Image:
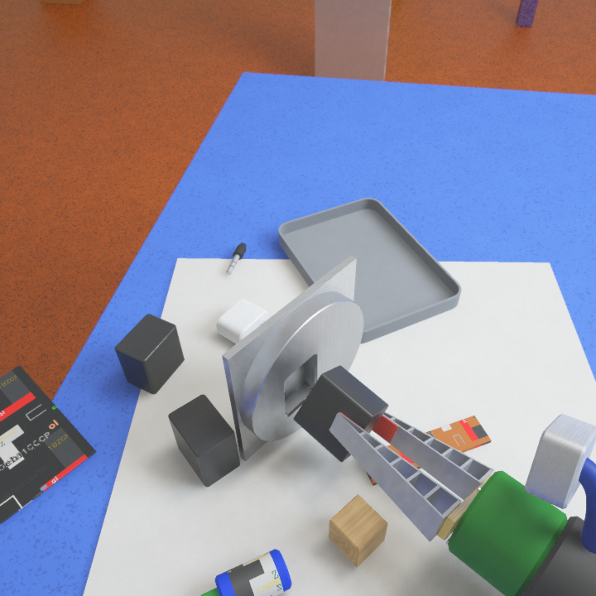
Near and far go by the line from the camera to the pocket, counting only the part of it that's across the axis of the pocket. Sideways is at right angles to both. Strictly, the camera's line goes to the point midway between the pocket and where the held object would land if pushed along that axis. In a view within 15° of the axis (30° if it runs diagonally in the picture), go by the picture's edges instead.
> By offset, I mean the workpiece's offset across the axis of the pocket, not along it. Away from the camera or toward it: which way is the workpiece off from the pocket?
away
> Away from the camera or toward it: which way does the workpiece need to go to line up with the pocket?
toward
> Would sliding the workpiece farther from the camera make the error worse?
Yes
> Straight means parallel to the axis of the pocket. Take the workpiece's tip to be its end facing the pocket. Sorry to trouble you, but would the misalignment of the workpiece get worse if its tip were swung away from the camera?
No
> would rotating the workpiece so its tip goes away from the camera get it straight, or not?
yes
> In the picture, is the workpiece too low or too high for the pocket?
It's too high in the picture.
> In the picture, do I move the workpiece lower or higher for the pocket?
Move it lower in the picture.
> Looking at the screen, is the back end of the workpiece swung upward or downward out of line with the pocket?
downward
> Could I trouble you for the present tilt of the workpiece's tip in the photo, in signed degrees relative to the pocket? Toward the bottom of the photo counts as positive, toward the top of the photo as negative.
-4°
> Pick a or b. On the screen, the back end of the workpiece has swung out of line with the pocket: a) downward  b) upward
a
